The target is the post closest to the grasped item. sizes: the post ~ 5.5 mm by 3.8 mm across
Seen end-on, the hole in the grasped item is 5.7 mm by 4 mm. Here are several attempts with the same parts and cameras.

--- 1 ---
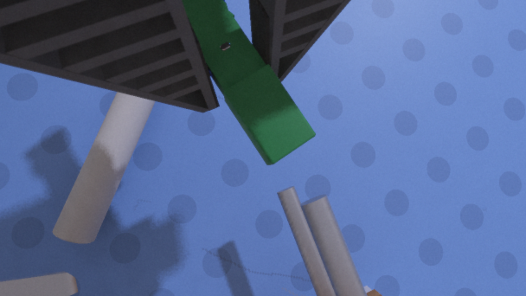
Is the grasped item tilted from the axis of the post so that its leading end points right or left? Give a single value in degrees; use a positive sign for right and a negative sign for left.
+12
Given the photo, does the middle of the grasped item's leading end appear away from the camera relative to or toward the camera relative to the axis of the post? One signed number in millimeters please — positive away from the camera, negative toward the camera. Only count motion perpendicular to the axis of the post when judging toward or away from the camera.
-3.0
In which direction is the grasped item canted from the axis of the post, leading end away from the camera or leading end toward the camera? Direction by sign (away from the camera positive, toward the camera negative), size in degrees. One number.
+1
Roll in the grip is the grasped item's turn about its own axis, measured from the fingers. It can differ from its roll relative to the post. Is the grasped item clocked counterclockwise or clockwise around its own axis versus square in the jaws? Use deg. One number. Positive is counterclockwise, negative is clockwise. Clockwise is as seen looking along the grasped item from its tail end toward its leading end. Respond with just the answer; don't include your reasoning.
0

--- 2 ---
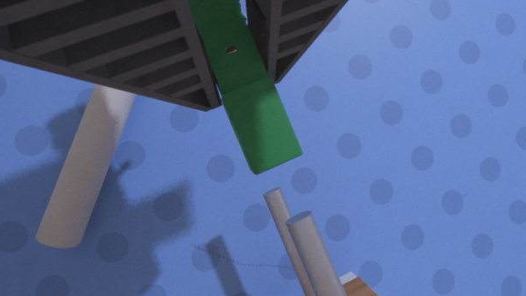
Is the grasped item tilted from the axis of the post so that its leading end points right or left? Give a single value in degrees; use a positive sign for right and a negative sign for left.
0
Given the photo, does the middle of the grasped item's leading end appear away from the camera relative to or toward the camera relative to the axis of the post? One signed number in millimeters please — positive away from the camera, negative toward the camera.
0.0
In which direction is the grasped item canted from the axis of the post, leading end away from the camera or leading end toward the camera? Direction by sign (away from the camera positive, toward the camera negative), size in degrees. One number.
0
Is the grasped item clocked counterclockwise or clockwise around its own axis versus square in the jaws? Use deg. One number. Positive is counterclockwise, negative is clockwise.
0

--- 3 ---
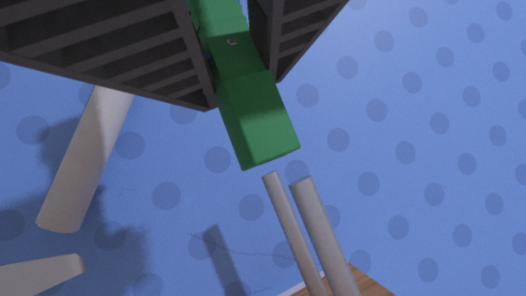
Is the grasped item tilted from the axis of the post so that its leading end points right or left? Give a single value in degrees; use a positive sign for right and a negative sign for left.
-1
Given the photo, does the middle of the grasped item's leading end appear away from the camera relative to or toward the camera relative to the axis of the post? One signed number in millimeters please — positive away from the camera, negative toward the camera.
-9.5
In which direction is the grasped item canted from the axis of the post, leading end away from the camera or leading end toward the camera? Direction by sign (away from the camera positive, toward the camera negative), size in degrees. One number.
-7
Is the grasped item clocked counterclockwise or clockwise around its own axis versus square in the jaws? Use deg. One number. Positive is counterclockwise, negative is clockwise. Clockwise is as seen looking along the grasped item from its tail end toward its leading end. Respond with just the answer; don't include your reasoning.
+16

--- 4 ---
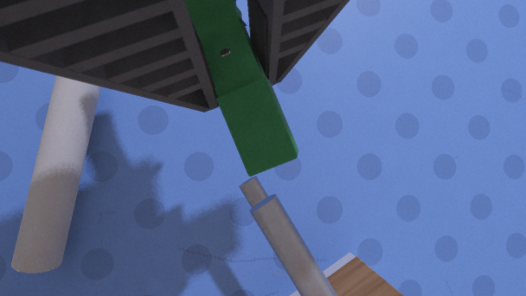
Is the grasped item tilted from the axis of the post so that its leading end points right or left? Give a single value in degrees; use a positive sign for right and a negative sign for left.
-8
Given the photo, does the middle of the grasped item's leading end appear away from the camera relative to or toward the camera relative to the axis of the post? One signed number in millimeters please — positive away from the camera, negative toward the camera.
+4.2
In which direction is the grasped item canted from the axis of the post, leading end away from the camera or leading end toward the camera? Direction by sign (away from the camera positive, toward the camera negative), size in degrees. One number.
0
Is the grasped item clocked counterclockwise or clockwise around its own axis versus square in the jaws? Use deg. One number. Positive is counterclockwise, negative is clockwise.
-18

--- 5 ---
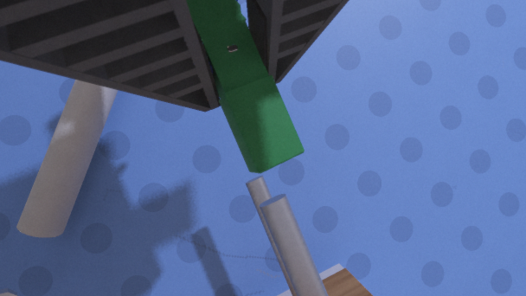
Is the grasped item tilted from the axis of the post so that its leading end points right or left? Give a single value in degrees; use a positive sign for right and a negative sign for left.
+1
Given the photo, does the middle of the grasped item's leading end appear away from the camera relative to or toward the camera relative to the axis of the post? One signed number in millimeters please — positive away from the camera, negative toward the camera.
+0.5
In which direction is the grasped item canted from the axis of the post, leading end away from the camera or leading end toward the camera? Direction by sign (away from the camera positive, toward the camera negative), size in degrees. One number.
-1
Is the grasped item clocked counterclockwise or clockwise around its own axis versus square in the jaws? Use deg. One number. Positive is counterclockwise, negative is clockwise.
+8

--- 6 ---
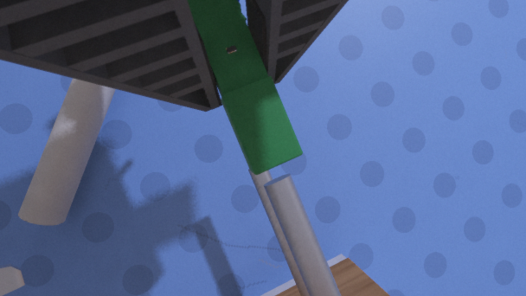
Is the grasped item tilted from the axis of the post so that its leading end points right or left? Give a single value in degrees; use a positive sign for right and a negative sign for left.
0
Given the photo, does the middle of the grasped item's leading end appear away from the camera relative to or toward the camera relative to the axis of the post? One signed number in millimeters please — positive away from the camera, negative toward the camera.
+1.4
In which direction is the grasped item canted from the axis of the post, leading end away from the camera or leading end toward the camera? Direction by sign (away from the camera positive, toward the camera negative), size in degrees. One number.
0
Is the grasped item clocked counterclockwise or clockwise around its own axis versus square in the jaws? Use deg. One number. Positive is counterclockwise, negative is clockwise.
+1

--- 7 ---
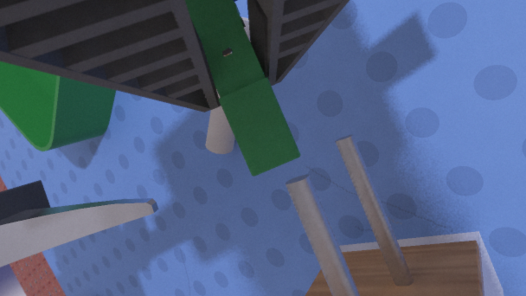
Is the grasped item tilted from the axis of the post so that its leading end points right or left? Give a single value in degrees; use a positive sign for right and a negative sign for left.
0
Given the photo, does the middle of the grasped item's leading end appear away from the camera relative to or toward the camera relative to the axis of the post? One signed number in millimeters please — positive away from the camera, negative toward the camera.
-3.5
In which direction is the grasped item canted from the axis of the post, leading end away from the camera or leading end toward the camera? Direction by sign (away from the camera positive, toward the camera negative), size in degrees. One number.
+1
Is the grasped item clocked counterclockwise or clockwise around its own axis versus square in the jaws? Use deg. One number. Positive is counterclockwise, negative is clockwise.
-12

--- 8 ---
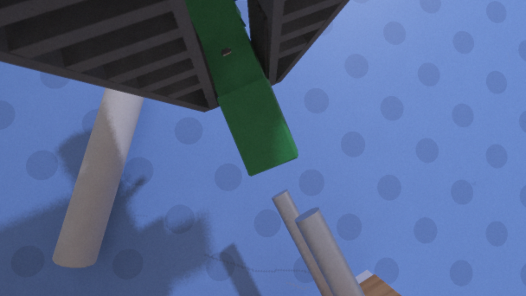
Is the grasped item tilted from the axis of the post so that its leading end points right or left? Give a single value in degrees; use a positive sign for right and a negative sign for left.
-5
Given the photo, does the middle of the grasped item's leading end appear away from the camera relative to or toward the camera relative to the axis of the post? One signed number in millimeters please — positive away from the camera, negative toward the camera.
-1.5
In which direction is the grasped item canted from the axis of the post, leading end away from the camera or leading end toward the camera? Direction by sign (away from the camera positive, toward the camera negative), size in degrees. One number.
+2
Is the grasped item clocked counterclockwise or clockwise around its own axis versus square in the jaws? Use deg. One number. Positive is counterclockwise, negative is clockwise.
-15
